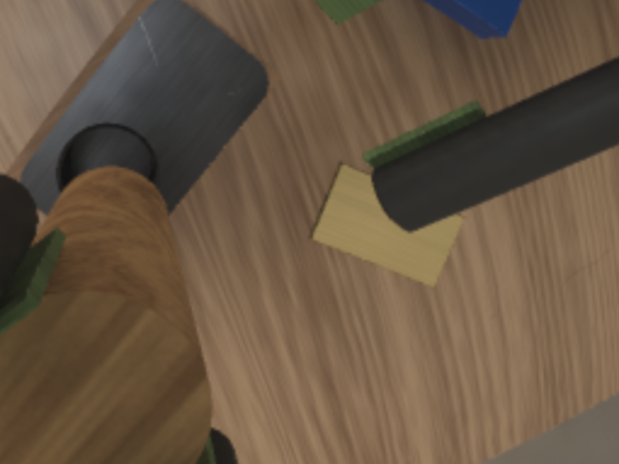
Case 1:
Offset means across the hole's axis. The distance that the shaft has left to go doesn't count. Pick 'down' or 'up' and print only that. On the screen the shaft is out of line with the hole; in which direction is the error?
down
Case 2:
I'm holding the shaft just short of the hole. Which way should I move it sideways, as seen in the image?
Left.
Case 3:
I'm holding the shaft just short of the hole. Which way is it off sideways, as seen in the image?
Right.
